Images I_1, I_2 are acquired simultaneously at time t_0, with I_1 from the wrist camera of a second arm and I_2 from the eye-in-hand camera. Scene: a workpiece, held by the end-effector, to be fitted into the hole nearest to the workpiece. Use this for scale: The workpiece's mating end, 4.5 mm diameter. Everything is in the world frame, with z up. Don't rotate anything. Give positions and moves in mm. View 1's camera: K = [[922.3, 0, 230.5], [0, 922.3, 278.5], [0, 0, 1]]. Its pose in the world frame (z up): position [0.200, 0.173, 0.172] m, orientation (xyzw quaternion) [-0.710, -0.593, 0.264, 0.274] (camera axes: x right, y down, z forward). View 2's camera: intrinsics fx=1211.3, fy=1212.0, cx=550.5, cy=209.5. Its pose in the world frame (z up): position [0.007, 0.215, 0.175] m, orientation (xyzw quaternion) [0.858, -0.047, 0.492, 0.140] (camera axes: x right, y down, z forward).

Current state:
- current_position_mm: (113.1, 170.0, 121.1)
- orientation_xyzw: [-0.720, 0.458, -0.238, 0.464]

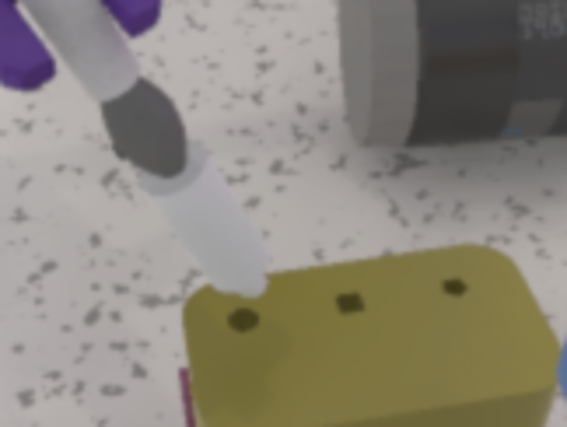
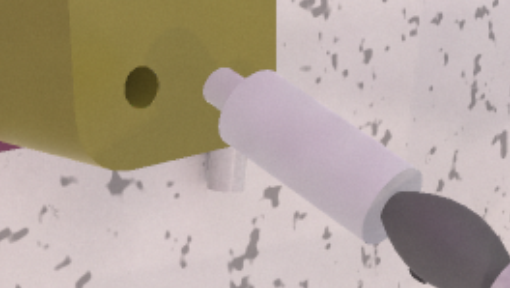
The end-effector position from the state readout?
(113.1, 170.0, 121.1)
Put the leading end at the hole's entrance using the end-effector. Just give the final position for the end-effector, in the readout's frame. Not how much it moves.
(110.7, 168.5, 111.4)
